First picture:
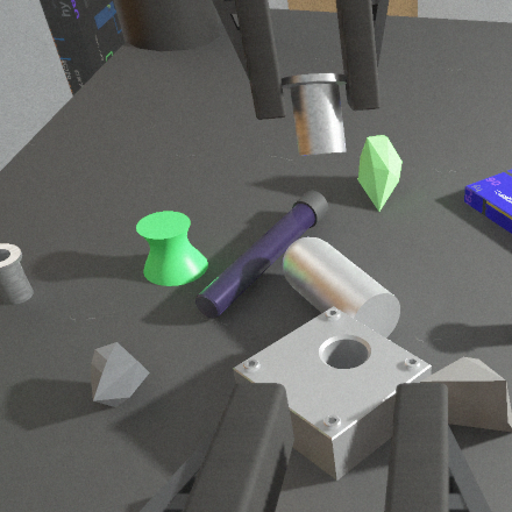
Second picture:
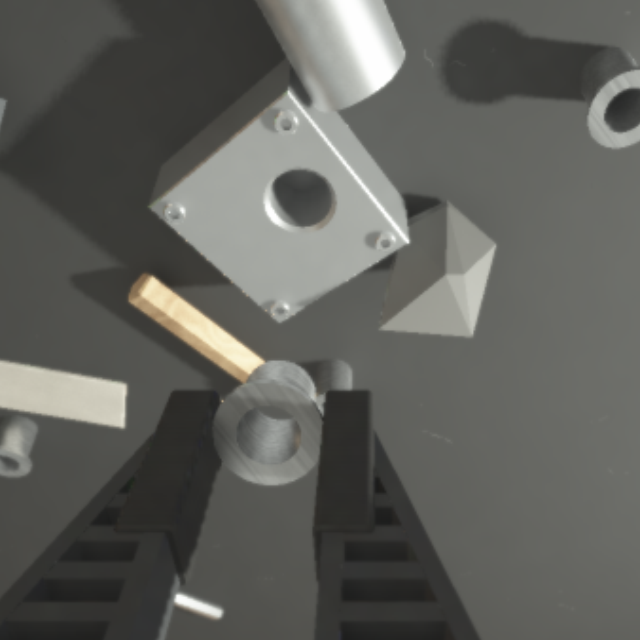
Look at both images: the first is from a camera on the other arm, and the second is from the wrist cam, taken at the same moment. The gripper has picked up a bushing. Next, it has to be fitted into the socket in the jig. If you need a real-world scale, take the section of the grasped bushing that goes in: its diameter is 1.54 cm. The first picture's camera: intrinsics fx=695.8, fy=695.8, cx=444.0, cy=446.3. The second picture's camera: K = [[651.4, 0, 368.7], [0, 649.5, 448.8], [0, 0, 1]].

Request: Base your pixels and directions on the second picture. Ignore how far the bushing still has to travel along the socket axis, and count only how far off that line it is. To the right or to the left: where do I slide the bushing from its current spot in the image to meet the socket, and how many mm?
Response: To the right, 1.7 mm
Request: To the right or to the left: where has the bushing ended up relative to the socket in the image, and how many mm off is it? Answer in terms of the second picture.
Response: To the left, 1.7 mm
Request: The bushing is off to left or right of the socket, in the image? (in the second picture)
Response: Left
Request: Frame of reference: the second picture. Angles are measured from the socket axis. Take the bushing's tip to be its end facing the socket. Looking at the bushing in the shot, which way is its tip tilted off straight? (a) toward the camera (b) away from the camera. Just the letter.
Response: b
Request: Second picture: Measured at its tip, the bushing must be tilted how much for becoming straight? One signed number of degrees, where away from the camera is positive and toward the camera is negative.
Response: -26.6°
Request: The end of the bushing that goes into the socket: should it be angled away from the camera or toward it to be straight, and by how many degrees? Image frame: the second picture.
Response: Toward the camera, 26.6°
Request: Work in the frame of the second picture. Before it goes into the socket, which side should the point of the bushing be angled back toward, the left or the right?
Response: It should be angled back toward the left.
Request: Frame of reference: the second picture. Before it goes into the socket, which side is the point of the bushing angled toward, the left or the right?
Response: It's angled toward the right.
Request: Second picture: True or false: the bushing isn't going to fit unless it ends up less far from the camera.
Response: False
